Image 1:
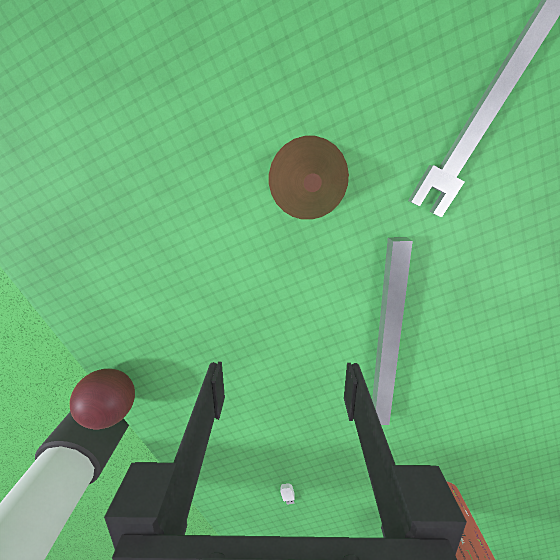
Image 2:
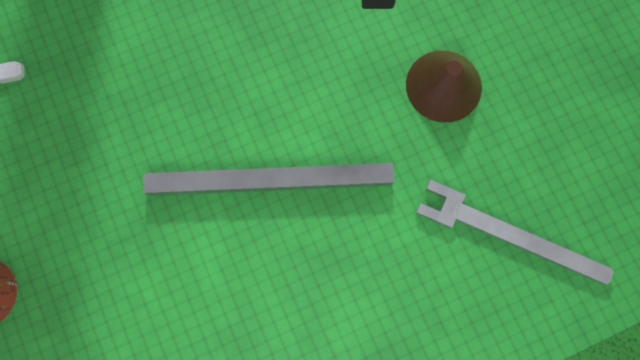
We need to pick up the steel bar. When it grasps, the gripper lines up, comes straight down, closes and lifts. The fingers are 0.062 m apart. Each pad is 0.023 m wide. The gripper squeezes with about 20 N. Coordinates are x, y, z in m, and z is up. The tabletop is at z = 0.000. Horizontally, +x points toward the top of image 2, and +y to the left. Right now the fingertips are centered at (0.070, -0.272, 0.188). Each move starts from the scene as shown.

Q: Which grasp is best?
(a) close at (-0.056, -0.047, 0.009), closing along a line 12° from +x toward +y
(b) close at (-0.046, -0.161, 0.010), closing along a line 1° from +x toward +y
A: (b)

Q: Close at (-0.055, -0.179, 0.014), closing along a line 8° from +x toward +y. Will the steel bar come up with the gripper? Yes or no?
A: Yes

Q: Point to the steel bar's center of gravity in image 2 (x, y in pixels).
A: (269, 179)

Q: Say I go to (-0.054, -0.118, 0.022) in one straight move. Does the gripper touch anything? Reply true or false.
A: false

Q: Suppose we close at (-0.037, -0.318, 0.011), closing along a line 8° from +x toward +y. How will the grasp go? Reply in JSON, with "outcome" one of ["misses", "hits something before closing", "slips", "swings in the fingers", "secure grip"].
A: {"outcome": "misses"}

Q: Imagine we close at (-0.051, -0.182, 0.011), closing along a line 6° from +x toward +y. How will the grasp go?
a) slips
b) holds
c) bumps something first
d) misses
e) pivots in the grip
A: b

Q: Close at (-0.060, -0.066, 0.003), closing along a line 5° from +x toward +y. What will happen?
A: It swings in the fingers, since they grip too far from its center of mass.

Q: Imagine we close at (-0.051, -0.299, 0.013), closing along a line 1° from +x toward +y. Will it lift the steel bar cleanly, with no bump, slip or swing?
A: No

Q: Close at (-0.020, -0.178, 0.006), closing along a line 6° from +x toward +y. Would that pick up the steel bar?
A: No.
